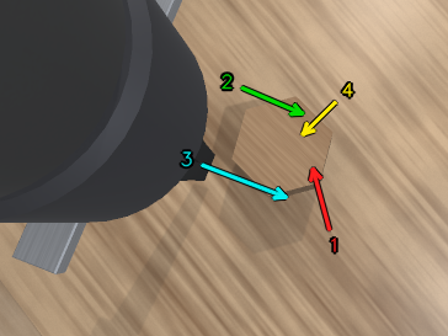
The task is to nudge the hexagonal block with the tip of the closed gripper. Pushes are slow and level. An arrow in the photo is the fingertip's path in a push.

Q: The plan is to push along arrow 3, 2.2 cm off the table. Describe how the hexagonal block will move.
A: It slides, and turns counterclockwise by about 45° (seen from above).
